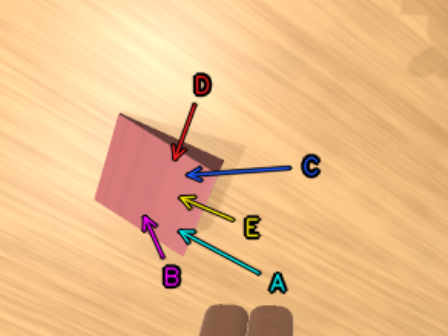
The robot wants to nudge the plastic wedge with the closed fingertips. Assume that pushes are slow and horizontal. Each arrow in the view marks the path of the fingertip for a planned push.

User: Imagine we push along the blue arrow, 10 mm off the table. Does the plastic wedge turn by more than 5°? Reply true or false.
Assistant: true
